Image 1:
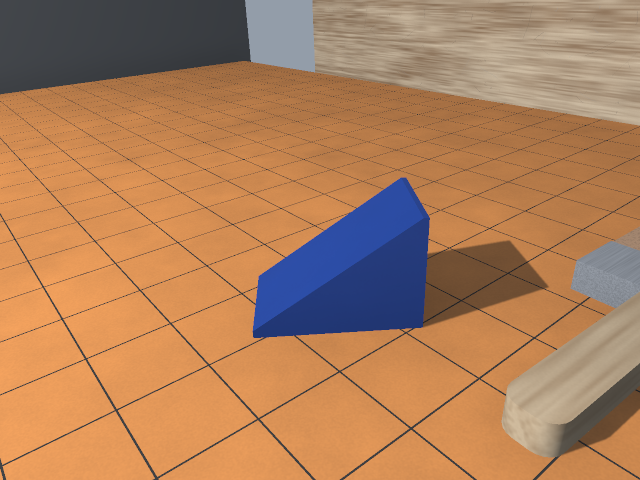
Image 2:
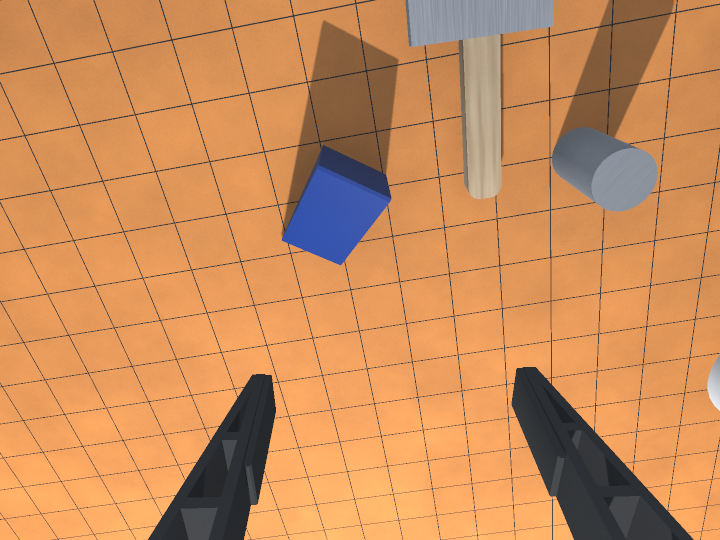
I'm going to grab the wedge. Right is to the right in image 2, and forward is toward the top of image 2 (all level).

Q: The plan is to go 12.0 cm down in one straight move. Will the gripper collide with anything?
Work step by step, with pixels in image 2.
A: Path of the gripper's tip: [393, 389] to [376, 239]
Height above the table: 15.6 cm to 3.5 cm
Nothing is in the way.
Answer: No
